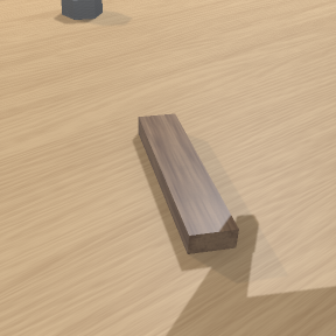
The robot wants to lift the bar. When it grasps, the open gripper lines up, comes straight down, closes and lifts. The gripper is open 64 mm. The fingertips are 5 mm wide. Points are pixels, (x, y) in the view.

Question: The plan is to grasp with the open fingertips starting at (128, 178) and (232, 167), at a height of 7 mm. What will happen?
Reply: It's held firmly, and lifts cleanly.
